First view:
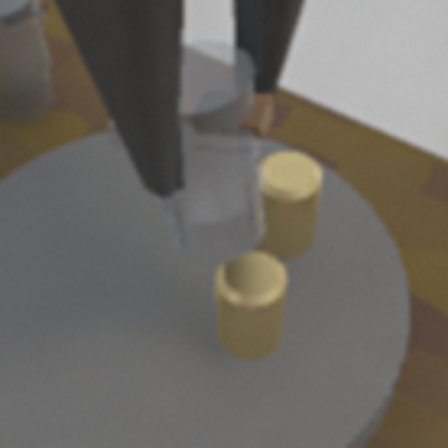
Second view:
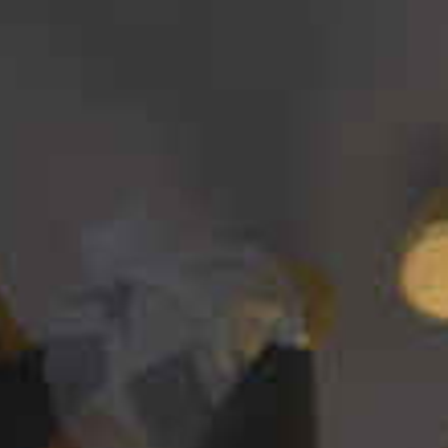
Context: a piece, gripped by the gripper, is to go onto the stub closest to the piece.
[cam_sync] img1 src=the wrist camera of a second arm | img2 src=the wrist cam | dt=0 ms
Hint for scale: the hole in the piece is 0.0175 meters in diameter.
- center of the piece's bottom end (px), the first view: (217, 233)
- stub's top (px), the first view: (251, 273)
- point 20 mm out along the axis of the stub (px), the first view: (253, 216)
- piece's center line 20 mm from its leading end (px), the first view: (207, 166)
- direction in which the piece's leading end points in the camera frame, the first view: [0.15, 0.60, 0.78]
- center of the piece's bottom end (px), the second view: (235, 311)
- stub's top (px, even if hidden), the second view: (255, 353)
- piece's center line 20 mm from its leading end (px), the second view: (195, 340)
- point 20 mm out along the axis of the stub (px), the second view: (221, 404)
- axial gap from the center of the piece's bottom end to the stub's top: 7.6 mm
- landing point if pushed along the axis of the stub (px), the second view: (248, 295)
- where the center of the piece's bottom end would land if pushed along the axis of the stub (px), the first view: (218, 253)
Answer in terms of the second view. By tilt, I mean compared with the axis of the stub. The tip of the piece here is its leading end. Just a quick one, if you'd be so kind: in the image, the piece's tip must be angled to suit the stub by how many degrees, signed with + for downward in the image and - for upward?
-9°
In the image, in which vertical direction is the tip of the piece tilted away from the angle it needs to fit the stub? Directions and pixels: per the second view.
Down
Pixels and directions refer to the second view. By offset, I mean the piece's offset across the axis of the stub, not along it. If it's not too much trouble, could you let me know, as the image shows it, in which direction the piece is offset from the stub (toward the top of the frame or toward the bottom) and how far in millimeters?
Toward the top of the frame, 10.2 mm
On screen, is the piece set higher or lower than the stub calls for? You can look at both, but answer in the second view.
higher
